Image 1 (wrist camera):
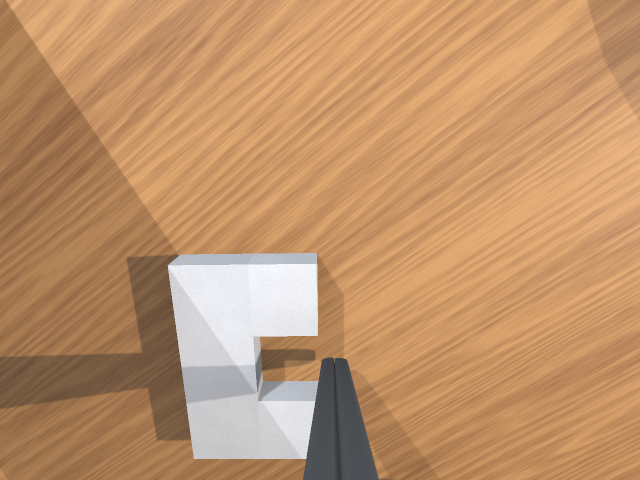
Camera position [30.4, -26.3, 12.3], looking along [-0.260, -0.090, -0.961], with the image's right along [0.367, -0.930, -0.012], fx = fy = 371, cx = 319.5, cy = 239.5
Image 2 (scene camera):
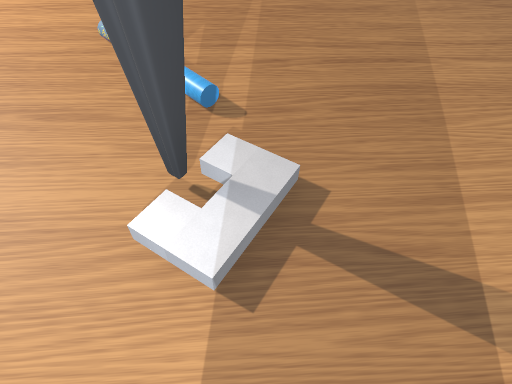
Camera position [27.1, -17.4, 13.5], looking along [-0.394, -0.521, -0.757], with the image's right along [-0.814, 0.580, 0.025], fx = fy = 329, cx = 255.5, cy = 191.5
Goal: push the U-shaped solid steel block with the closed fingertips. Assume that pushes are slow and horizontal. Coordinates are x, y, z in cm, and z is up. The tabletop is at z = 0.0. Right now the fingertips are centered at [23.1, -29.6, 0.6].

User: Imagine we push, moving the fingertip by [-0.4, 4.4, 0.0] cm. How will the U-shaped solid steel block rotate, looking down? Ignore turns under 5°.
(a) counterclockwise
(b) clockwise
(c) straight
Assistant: a

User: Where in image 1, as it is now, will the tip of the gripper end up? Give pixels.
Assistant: [215, 331]
